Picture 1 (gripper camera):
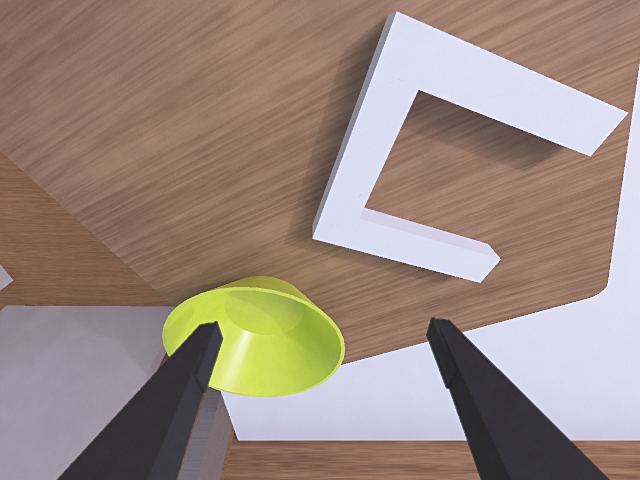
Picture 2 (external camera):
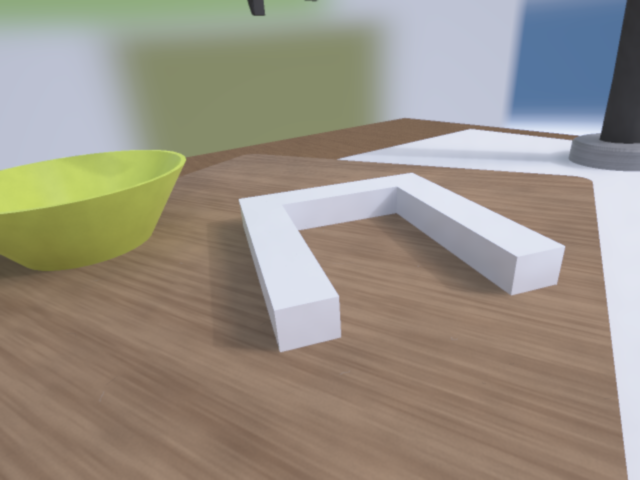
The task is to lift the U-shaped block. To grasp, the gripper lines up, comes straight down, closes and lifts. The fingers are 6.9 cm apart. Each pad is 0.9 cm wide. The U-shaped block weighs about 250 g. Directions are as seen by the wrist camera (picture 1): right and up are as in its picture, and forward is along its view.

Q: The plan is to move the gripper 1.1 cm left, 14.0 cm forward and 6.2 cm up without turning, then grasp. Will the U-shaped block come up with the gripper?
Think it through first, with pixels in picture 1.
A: Open fingertips: (266, 200) and (349, 198)
Their height above the table: 0.1 cm
Way in: a finger hits the U-shaped block at (353, 206).
Answer: No

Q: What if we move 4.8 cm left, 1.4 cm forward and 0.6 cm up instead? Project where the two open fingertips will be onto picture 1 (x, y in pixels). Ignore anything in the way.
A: (108, 303) and (288, 300)
